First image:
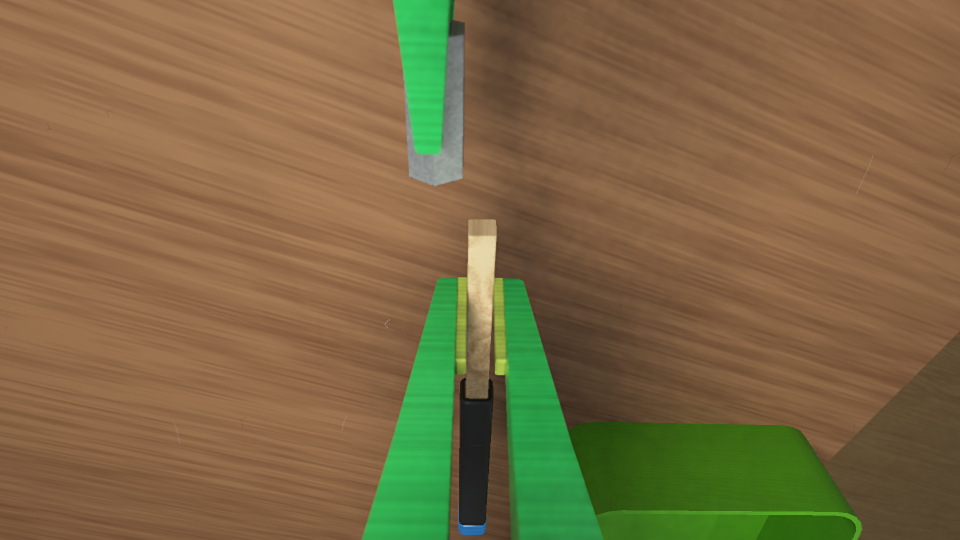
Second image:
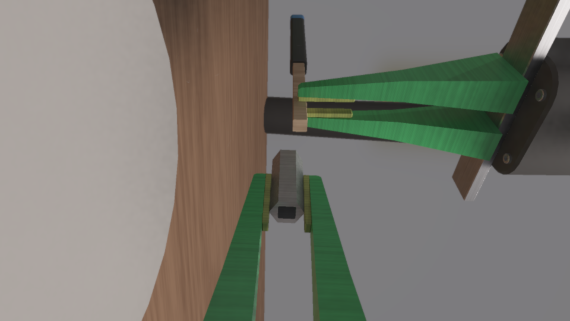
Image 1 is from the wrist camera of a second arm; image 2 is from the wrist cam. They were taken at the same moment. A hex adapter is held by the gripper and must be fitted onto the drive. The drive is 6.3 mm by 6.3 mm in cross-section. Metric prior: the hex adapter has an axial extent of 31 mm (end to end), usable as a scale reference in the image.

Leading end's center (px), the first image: [436, 170]
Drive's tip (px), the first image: [482, 227]
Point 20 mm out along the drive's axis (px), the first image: [485, 148]
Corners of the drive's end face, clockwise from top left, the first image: [468, 219], [496, 219], [496, 236], [468, 235]
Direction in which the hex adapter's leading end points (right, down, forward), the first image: [-0.02, 0.76, 0.65]
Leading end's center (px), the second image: [287, 159]
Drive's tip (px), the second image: [300, 125]
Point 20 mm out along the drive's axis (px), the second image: [300, 153]
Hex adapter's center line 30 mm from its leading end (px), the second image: [286, 210]
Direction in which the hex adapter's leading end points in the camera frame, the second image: [0.02, -0.64, 0.77]
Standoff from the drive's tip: 11.5 mm
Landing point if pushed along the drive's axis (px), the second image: [287, 144]
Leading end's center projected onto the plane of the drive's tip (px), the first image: [437, 213]
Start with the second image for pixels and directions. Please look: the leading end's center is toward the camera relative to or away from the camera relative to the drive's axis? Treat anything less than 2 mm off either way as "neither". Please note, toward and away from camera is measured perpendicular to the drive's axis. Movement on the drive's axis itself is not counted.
Away
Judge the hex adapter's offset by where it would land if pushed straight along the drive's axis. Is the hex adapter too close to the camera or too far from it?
Too far
